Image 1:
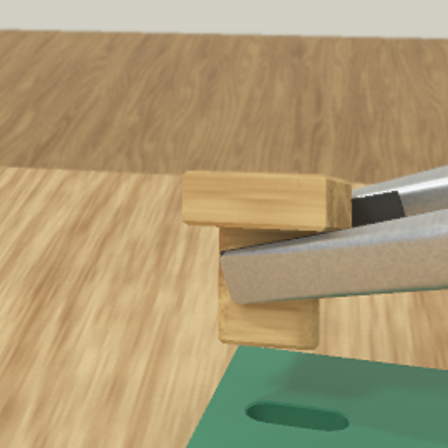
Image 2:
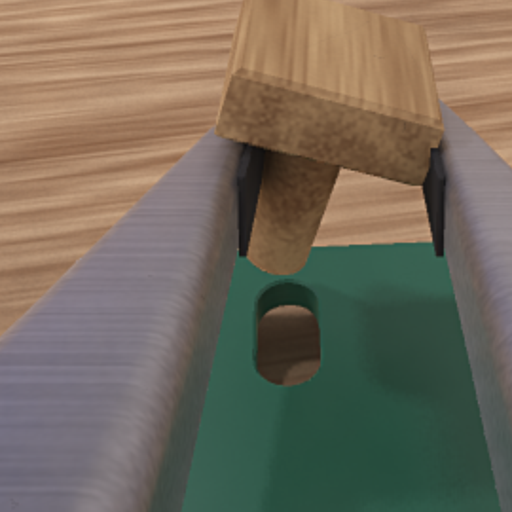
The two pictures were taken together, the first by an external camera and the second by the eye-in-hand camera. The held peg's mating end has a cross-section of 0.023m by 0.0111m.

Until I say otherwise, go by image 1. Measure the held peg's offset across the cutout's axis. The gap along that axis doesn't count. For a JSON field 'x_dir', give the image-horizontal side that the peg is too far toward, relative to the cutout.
left
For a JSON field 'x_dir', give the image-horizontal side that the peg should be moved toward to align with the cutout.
right
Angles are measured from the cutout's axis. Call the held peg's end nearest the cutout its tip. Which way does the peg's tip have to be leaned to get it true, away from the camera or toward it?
Away
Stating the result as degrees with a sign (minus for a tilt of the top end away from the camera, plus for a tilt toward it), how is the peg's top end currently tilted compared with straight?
-18°
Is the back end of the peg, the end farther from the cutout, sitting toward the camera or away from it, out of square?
Away from it
